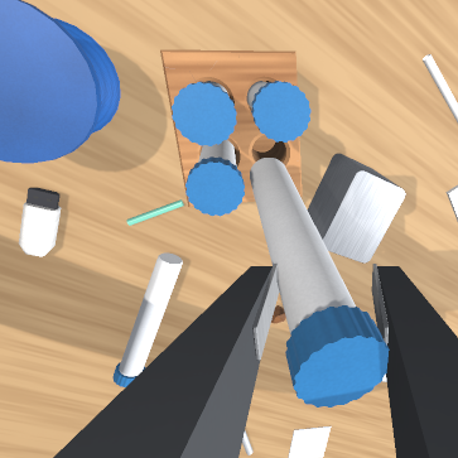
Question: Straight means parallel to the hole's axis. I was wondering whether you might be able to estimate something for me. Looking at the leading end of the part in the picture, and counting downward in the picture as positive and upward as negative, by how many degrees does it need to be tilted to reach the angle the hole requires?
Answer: +7°
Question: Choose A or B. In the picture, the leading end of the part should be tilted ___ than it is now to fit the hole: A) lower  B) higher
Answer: A
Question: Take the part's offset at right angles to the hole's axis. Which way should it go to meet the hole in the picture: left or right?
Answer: Right
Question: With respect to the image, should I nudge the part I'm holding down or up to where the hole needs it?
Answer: up
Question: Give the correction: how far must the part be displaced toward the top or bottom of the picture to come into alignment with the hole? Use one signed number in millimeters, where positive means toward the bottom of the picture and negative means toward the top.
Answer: -2.1 mm
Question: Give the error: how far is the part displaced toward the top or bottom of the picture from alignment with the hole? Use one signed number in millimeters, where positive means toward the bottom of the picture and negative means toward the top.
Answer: +2.1 mm
